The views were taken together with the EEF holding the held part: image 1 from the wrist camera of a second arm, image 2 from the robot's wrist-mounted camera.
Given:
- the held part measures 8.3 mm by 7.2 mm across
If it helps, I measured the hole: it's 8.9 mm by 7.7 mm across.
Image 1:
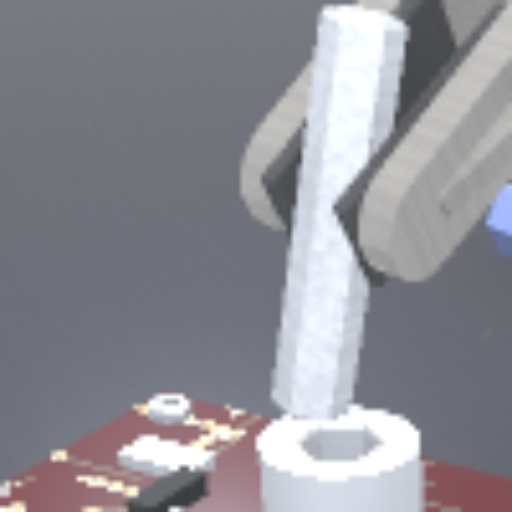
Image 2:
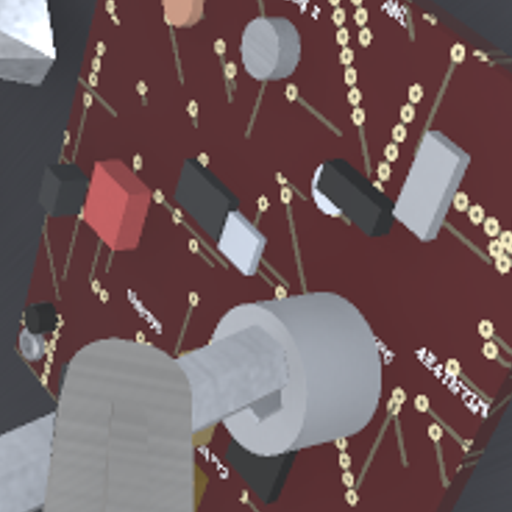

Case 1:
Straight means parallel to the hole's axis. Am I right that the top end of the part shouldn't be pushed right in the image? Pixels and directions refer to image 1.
Yes
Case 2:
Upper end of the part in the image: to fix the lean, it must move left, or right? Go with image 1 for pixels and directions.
left
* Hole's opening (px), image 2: (255, 380)
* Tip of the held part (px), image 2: (266, 359)
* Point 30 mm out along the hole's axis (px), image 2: (14, 431)
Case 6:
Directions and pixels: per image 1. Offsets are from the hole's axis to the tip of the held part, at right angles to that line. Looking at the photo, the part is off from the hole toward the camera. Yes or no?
No
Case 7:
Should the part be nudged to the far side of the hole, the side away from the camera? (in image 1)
No
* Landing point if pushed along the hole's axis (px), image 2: (278, 356)
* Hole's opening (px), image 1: (339, 441)
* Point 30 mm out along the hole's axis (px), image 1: (325, 153)
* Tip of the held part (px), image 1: (310, 409)
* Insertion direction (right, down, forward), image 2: [0.79, -0.17, 0.60]
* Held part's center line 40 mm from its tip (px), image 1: (364, 18)
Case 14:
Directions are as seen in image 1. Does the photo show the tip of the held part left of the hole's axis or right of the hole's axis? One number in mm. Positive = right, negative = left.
-2.9
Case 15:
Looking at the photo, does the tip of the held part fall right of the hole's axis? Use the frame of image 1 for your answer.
No
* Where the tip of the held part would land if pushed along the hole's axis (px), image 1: (311, 425)
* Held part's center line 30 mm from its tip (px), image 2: (34, 466)
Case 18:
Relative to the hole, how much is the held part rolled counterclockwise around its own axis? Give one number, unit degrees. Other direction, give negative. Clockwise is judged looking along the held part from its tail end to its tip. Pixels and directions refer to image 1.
0.3
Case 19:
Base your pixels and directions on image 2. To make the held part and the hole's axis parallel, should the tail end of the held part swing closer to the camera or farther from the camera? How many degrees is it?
Farther, 0.2°
